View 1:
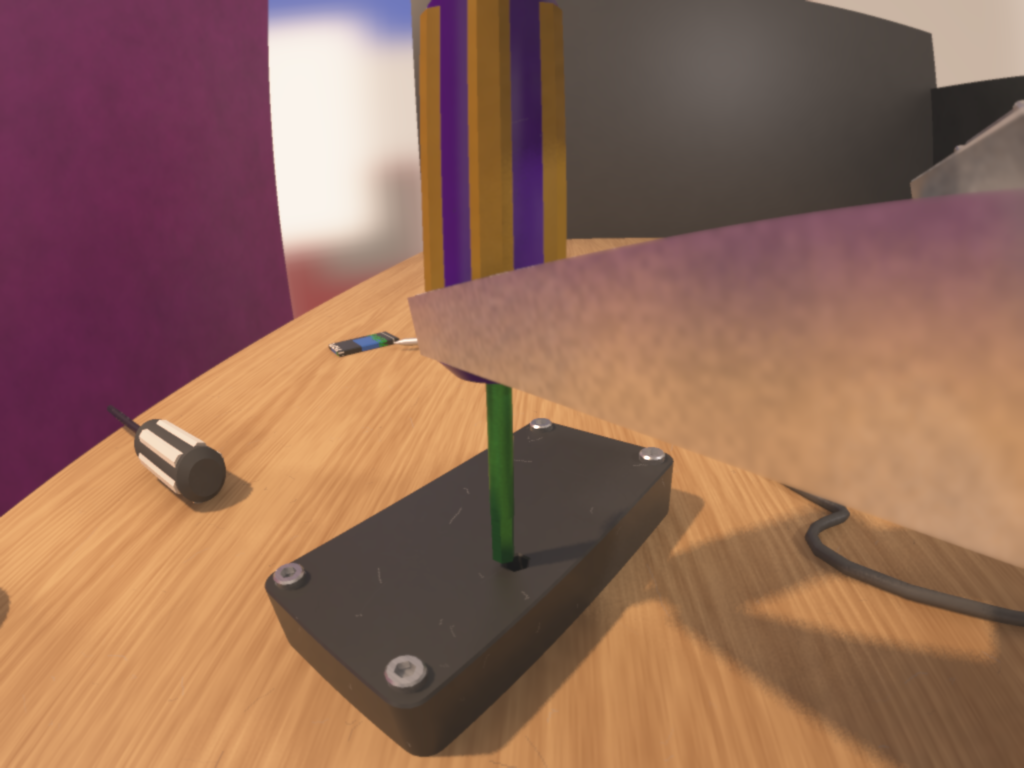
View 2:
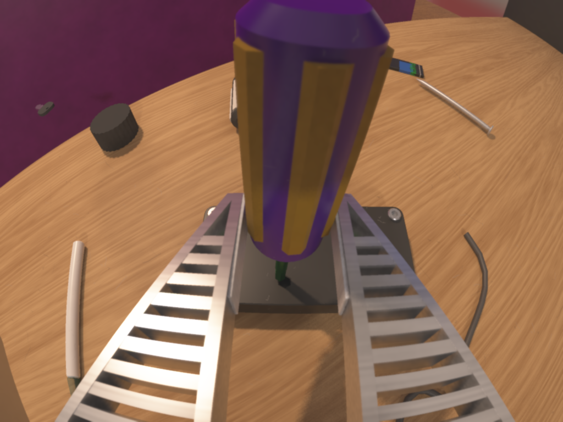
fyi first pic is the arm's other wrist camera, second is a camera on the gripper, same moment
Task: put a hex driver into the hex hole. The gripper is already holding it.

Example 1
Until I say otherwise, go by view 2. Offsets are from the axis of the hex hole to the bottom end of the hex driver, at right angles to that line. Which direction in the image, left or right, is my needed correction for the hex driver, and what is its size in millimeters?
Right, 2 mm
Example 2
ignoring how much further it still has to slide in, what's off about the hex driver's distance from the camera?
it's too far
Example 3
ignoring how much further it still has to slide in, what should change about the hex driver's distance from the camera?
make it closer
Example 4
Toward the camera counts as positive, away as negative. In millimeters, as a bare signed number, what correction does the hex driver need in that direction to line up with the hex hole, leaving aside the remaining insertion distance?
2
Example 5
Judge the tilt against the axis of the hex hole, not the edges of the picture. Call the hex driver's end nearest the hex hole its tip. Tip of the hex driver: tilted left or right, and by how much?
Left by 4°
